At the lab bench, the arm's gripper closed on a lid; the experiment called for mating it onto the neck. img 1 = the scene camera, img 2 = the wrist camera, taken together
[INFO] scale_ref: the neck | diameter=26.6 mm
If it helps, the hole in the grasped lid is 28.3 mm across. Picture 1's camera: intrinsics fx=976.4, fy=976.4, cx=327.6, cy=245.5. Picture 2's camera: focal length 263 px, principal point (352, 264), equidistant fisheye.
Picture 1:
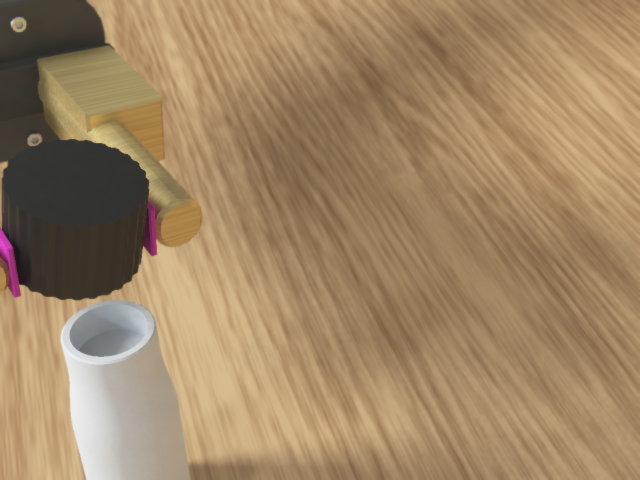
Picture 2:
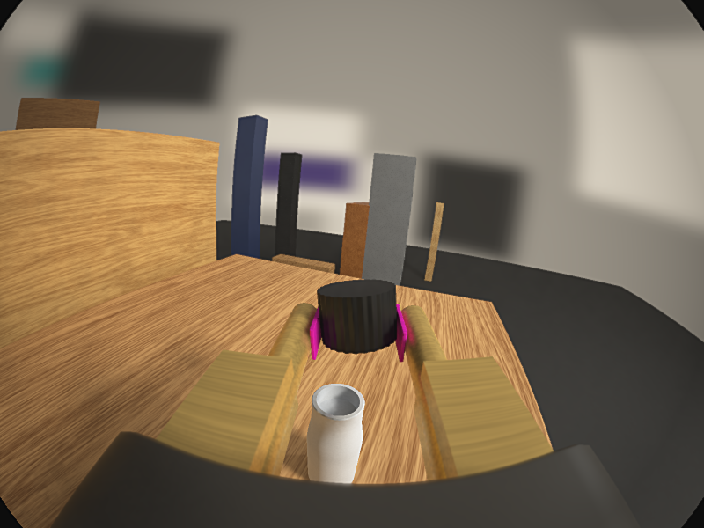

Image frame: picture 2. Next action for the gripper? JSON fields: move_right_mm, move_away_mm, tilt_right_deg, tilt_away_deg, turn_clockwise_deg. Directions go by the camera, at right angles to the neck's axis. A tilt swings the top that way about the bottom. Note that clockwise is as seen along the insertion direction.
{"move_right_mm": -6.5, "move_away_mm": -7.1, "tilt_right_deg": 10, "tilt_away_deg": -8, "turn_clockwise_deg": 0}
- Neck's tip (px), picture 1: (108, 329)
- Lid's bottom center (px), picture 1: (73, 253)
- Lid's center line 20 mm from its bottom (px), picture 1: (76, 191)
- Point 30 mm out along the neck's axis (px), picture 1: (91, 245)
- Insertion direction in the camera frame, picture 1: [0.02, 0.79, 0.61]
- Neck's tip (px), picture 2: (338, 400)
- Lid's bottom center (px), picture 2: (359, 336)
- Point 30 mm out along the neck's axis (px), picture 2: (342, 353)
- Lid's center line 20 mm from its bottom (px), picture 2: (356, 294)
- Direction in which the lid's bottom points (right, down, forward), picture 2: [0.07, 0.99, 0.13]
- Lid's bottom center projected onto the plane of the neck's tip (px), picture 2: (352, 392)
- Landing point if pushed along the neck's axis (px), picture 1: (95, 353)
